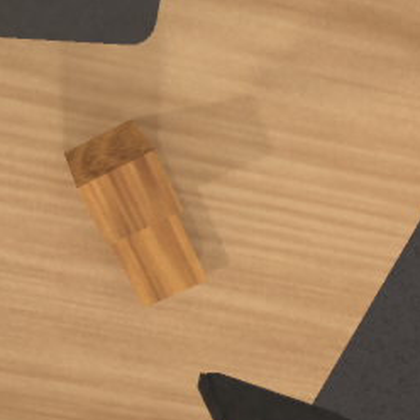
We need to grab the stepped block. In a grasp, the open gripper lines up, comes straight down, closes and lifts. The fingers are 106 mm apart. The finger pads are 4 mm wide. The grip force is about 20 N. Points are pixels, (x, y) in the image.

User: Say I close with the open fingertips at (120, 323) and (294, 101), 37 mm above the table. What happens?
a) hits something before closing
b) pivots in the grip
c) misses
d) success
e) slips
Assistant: c
